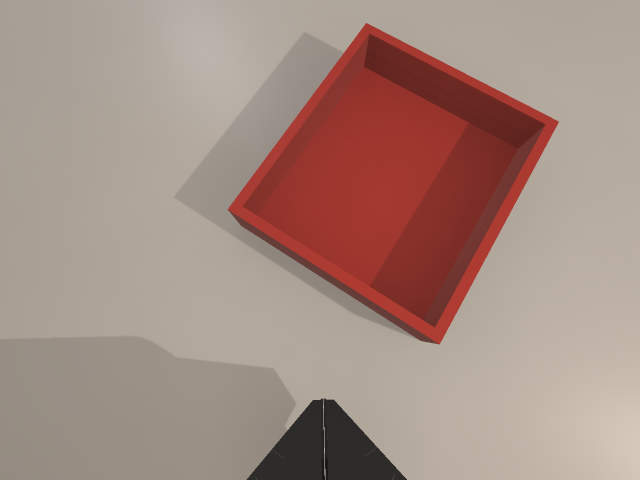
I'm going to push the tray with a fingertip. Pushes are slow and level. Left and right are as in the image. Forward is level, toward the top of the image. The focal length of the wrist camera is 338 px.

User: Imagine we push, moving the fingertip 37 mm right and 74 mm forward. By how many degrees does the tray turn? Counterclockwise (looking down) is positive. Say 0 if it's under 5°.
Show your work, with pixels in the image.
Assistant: The push goes from (323, 410) to (415, 209).
In the image, it goes mostly up.
The center of mass is at (390, 180). Projected to the push's height, it's at (393, 173).
The push's line passes right of the center of mass.
Pushing up, right of the center of mass, turns it counterclockwise.
Answer: 15

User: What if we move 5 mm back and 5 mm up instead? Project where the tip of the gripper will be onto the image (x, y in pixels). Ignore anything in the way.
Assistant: (325, 429)

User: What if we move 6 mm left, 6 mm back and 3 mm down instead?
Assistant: (307, 428)
